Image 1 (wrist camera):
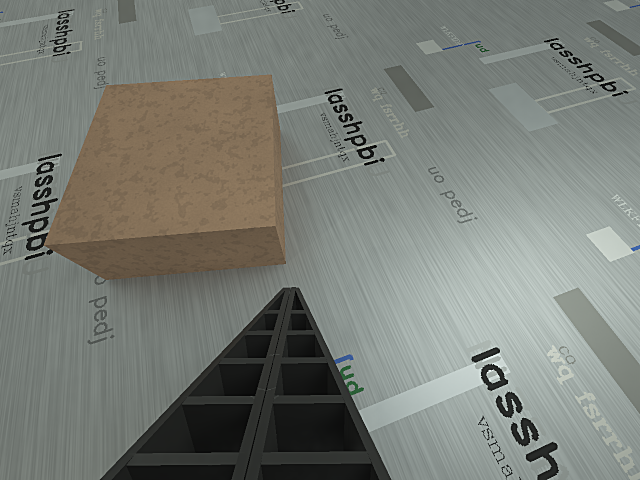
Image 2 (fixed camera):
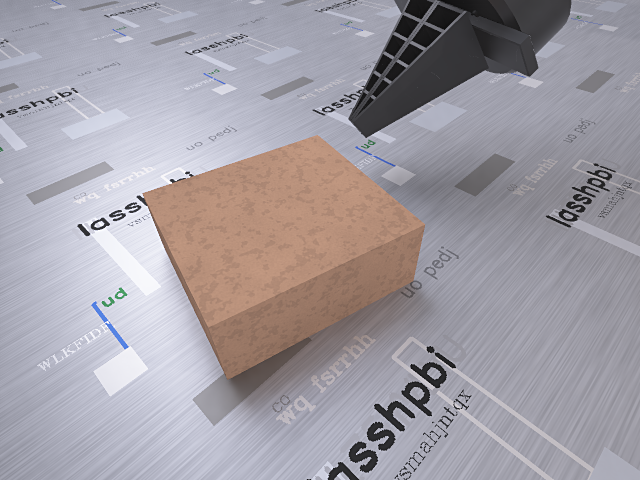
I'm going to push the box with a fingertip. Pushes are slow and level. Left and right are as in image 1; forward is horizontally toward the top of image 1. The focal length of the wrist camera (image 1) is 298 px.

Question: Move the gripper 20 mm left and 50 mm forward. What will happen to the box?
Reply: It slides, and turns counterclockwise by about 15° (seen from above).
